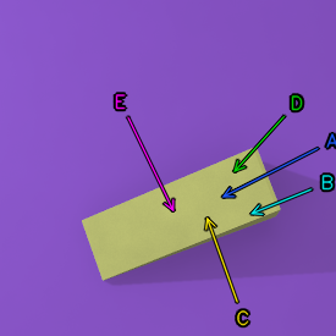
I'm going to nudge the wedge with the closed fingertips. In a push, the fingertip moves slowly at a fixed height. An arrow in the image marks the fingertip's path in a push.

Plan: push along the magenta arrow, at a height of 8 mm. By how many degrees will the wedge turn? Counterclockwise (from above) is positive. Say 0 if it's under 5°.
17
